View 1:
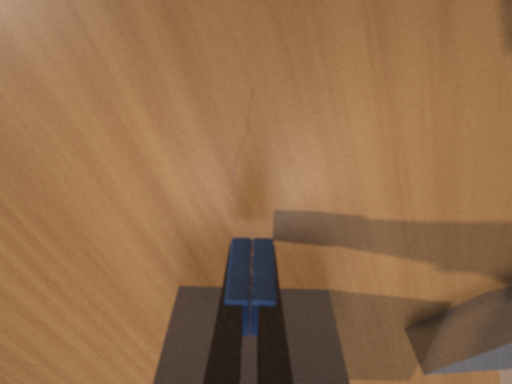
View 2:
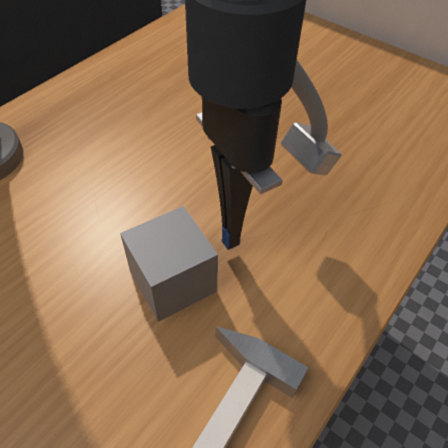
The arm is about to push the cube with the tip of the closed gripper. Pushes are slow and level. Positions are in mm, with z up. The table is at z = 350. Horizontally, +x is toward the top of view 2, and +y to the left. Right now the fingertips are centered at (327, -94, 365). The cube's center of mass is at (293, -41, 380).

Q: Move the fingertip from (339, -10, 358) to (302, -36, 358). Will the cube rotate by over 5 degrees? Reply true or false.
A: false
